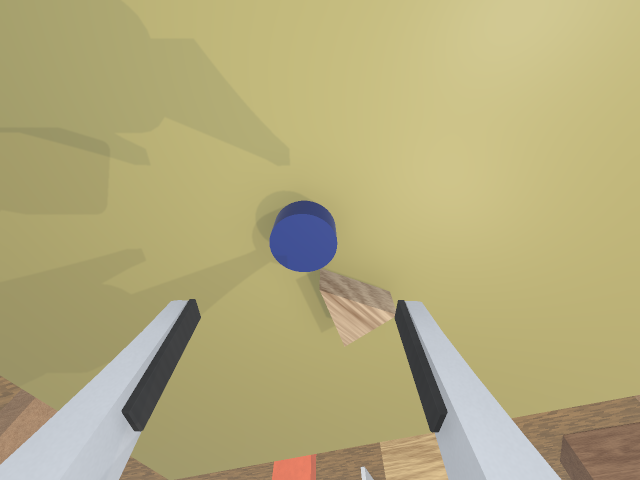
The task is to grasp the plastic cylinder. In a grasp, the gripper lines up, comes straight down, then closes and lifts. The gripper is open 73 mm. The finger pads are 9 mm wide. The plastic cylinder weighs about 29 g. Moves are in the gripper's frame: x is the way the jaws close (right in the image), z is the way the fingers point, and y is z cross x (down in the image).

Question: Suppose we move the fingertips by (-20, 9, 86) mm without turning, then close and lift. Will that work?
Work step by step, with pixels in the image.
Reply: Open fingertips: (222, 225) and (332, 226)
Their height above the table: 10 mm
Way in: a finger hits the plastic cylinder at (335, 239).
Answer: No.

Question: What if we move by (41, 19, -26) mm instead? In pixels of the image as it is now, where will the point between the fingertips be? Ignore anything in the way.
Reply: (420, 409)

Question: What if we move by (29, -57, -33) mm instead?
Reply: (452, 191)

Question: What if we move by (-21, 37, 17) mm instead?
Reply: (260, 338)

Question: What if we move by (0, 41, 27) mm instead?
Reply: (304, 329)
